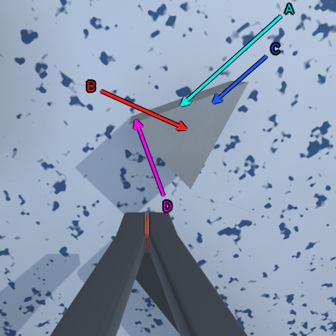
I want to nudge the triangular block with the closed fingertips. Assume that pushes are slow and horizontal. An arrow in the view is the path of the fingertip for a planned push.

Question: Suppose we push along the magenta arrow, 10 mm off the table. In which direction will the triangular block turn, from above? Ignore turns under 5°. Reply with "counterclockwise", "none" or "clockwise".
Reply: clockwise
